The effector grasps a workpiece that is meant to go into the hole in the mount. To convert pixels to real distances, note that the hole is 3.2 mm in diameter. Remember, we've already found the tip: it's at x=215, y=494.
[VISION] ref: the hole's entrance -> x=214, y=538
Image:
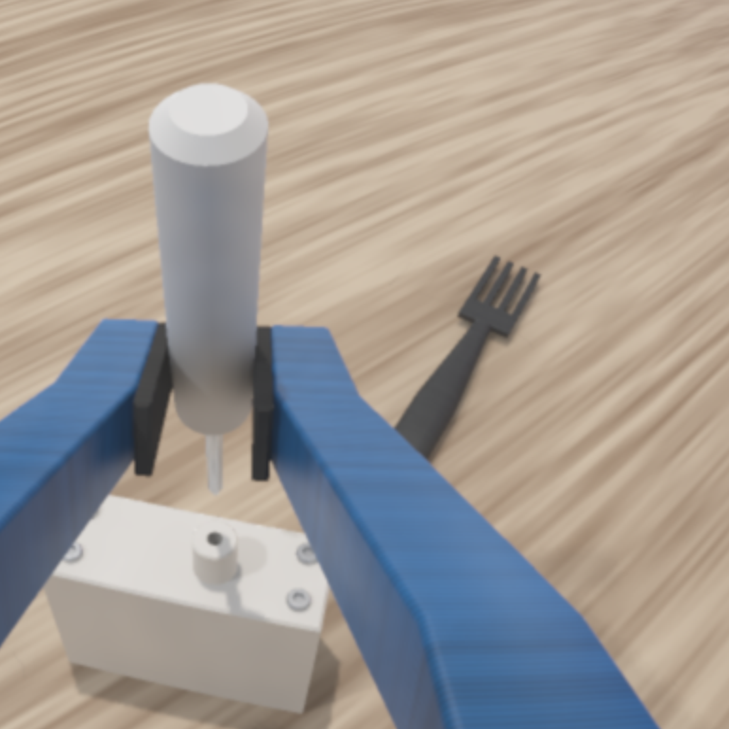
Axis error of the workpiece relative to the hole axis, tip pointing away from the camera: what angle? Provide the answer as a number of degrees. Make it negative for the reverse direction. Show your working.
Tip at x=215, y=494
50 mm back along its center line: x=212, y=346
If it were straight, that would be at x=216, y=287
The difference has a component of 53.5 px towards the camera
At about 4.97 px/mm, that's 53.5 / 4.97 = 10.8 mm
Its tail end leans asin(10.8 / 50) = 12° that way, so its tip points away from the camera
So: +12
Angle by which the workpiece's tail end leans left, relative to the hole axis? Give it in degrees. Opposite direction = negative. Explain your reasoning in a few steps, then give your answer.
Tip at x=215, y=494
50 mm back along its center line: x=212, y=346
If it were straight, that would be at x=216, y=287
The difference has a component of 3.7 px left
At about 7.33 px/mm, that's 3.7 / 7.33 = 0.5 mm
Its tail end leans asin(0.5 / 50) = 1° that way, so its tip points right
So: +1
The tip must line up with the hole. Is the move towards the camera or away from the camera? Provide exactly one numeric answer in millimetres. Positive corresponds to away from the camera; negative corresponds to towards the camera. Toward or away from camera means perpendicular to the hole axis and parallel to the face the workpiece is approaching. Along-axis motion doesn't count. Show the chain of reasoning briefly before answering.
Tip at x=215, y=494, hole at x=214, y=538
Gap along the axis ≈ 10.2 mm
Pushed straight in, it lands at x=215, y=525
Its miss has a component of 13.3 px away from the camera
Scale that way ≈ 4.36 px/mm
Offset = 13.3 / 4.36 = 3.1 mm
So: -3.1
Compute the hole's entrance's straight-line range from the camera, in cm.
16.6 cm
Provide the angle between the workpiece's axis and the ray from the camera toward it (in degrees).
23
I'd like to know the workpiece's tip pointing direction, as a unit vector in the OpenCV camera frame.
[-0.03, 0.49, 0.87]
